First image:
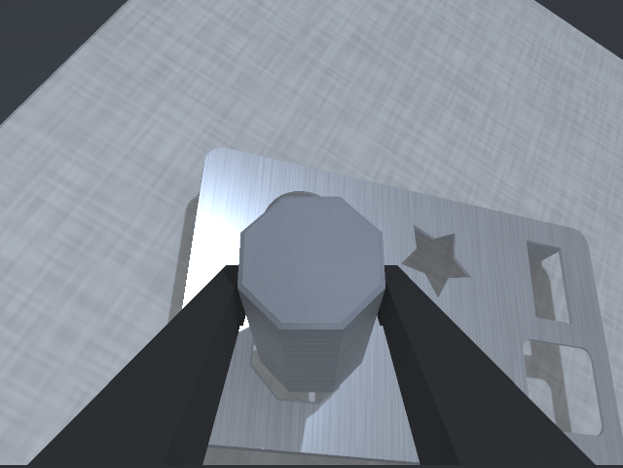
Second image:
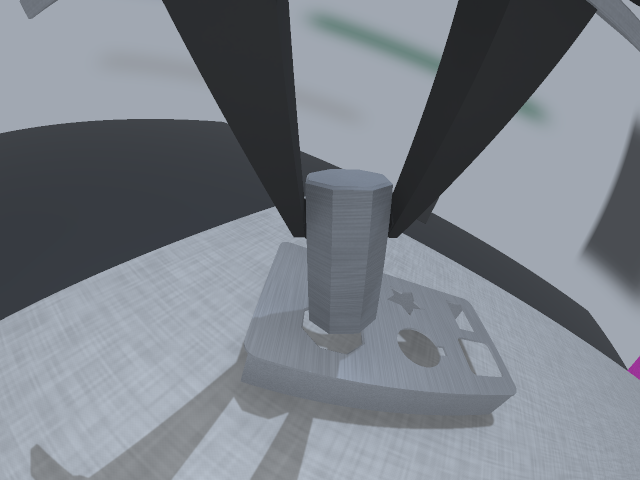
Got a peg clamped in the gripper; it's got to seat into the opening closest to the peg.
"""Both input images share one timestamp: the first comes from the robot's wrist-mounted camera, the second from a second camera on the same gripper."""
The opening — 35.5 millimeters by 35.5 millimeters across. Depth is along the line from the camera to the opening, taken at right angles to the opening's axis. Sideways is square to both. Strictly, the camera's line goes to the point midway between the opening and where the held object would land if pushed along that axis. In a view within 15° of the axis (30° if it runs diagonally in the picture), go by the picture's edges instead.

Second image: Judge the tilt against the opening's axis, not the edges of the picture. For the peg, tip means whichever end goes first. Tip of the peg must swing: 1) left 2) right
1

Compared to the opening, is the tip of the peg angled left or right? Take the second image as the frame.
Right.

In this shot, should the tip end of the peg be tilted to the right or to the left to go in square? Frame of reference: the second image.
It should be tilted to the left.
